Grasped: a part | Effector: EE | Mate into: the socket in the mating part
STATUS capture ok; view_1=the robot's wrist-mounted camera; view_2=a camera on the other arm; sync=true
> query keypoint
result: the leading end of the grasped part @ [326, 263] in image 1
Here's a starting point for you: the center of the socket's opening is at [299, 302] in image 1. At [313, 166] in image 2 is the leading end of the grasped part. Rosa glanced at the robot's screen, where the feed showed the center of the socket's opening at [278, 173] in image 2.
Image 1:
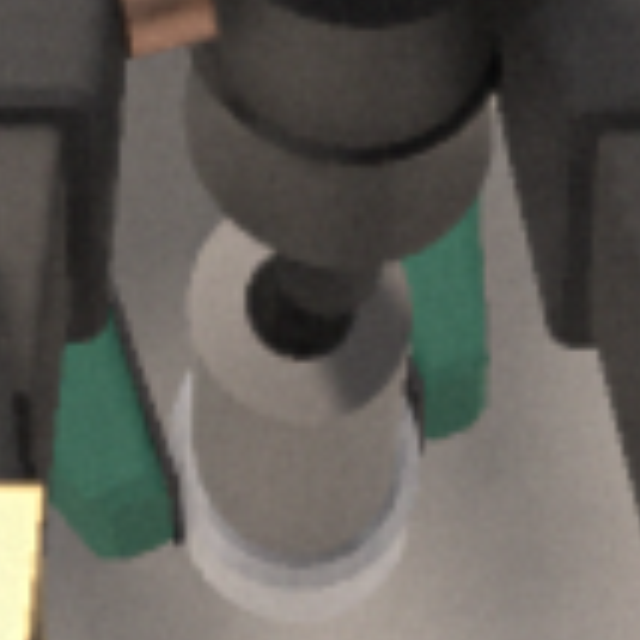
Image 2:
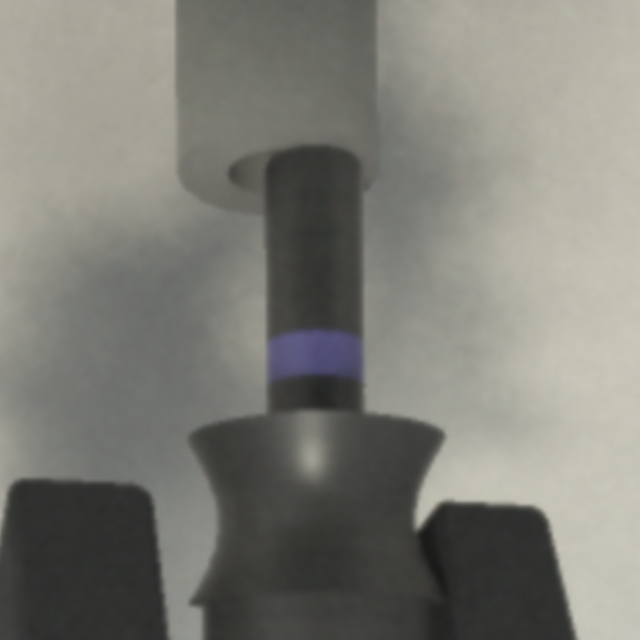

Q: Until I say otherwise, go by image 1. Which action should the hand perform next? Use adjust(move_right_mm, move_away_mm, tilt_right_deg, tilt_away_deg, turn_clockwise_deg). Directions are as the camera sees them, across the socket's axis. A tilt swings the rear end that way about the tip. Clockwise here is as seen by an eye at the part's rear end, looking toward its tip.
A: adjust(-1.3, -2.2, 0, 1, 0)
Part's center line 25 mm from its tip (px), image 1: [344, 18]
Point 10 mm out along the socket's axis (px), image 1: [304, 210]
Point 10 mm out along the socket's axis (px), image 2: [280, 337]
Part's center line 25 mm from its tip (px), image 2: [317, 582]
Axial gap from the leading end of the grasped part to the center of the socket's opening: 0.2 mm
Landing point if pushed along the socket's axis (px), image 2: [313, 162]
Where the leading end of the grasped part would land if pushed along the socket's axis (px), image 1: [326, 265]
